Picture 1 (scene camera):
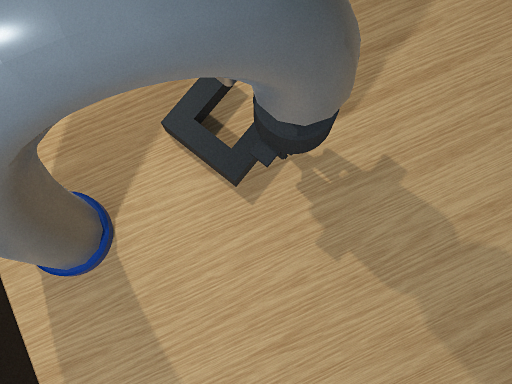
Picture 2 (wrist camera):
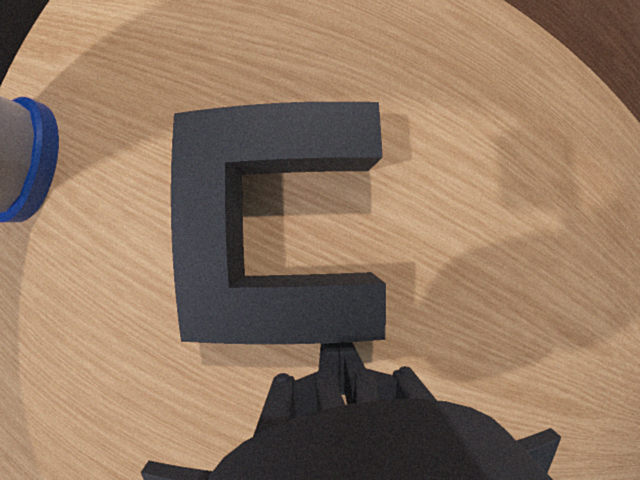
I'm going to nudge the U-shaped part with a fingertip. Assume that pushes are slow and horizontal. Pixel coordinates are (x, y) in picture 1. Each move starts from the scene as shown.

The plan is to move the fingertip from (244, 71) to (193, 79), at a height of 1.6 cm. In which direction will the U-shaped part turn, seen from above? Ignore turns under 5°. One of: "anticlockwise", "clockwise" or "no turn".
anticlockwise

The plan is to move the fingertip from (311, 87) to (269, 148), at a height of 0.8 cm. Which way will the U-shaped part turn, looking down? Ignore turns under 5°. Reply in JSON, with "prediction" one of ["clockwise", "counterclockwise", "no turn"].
{"prediction": "clockwise"}

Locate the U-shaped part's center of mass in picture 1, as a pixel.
(221, 129)

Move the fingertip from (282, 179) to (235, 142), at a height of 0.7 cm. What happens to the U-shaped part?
It slides along with almost no turn.

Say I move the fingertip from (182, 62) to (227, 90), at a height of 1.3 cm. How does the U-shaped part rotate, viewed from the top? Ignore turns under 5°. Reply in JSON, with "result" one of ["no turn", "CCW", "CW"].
{"result": "CW"}

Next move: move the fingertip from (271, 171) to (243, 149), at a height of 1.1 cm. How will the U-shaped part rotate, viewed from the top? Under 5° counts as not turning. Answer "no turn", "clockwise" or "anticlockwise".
no turn

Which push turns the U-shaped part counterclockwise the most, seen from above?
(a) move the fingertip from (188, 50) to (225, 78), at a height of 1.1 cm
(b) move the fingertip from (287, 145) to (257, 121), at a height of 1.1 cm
(b)

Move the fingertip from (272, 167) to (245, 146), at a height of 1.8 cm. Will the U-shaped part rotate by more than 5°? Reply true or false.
false

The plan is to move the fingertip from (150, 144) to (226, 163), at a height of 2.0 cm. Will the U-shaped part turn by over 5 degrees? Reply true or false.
true

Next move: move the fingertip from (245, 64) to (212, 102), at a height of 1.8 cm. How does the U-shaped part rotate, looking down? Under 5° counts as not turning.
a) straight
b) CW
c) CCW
c

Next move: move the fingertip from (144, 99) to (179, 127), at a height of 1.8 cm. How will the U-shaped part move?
It slides, and turns counterclockwise by about 10° (seen from above).

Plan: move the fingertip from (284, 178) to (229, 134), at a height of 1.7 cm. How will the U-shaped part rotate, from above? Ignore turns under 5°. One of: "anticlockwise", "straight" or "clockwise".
straight

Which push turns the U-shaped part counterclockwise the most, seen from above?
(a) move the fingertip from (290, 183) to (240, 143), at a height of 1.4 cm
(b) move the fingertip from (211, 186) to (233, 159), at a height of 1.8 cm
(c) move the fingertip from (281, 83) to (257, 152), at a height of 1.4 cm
(b)
